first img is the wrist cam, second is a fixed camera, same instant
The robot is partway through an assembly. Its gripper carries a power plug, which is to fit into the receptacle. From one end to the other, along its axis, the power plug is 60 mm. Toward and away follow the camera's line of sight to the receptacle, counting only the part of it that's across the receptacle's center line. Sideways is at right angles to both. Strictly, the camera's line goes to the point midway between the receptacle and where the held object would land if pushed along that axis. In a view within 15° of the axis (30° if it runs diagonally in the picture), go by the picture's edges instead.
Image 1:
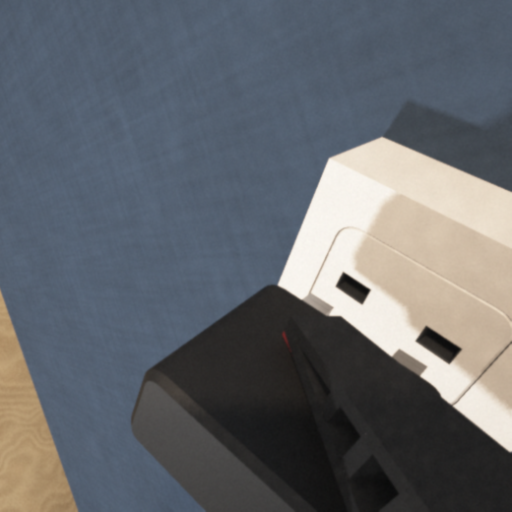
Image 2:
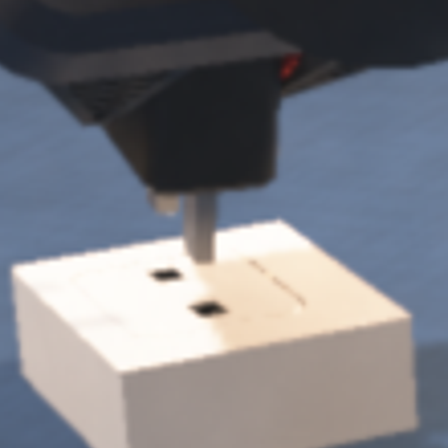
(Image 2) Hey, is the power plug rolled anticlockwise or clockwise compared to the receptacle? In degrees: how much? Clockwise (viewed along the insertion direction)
clockwise, 2.4 deg
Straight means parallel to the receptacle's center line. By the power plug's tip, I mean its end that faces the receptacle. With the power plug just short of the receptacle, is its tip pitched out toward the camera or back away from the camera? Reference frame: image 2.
Back away from the camera
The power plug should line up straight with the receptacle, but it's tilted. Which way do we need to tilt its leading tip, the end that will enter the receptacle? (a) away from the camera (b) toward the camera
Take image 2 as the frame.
b
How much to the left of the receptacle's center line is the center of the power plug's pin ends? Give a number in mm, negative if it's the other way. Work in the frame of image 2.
0.3
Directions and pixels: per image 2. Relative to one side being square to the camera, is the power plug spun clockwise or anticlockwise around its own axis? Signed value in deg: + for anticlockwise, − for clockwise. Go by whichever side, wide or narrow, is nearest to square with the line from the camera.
17.9
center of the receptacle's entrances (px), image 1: [392, 314]
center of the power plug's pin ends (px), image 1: [362, 331]
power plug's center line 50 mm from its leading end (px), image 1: [241, 446]
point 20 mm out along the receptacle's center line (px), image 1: [340, 346]
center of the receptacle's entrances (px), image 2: [186, 291]
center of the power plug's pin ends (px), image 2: [180, 232]
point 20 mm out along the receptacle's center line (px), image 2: [177, 186]
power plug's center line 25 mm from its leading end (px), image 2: [183, 103]
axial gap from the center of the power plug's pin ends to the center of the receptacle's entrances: 11.2 mm
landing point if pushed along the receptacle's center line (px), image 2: [185, 291]
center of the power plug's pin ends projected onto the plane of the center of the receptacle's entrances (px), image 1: [390, 314]
